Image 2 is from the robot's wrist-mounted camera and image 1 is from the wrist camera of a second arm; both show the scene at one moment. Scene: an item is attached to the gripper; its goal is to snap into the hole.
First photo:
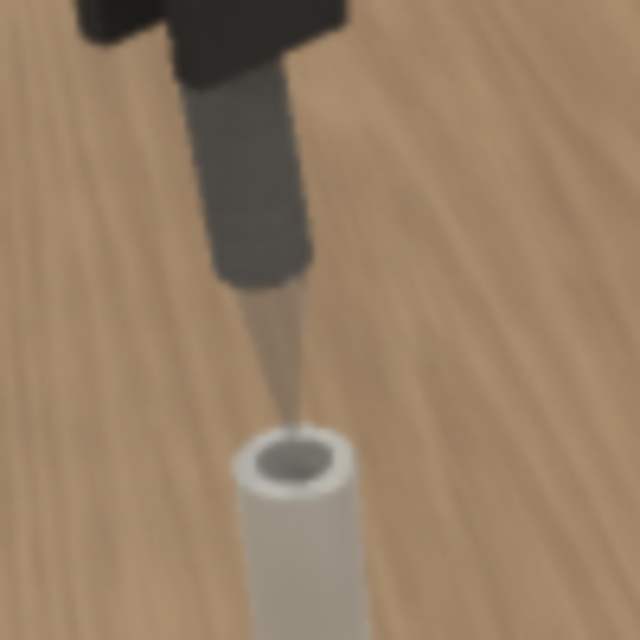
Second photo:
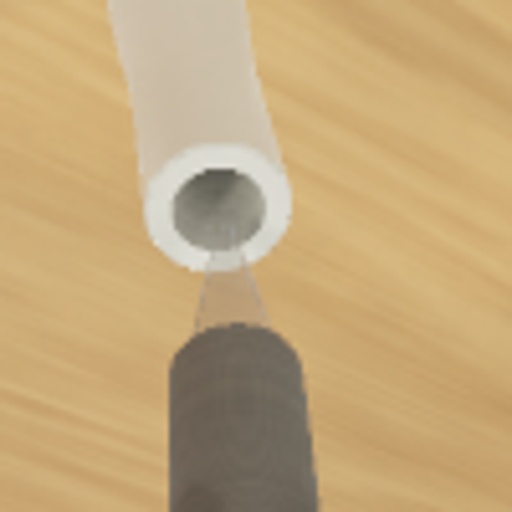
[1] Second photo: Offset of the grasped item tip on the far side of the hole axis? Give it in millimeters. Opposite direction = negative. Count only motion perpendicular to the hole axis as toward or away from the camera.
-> 0.0

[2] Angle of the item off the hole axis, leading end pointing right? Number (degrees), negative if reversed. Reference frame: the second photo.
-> 4

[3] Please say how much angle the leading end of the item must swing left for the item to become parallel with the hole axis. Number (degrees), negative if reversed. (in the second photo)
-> 4

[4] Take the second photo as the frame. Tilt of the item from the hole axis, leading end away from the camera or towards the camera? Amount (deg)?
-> Towards, 1°
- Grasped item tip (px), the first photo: (293, 433)
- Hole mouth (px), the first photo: (294, 460)
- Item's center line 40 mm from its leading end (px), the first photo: (241, 131)
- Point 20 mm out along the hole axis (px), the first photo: (280, 321)
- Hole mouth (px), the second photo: (218, 210)
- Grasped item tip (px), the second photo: (224, 230)
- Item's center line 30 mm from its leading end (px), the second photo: (238, 425)
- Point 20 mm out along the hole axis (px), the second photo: (240, 321)
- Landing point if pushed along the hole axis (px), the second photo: (220, 210)
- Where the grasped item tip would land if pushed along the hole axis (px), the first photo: (295, 460)

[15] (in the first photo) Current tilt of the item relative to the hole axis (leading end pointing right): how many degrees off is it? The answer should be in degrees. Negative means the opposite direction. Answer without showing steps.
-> 3

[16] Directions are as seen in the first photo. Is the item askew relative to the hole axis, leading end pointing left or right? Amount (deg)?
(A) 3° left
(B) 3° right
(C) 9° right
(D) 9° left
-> B
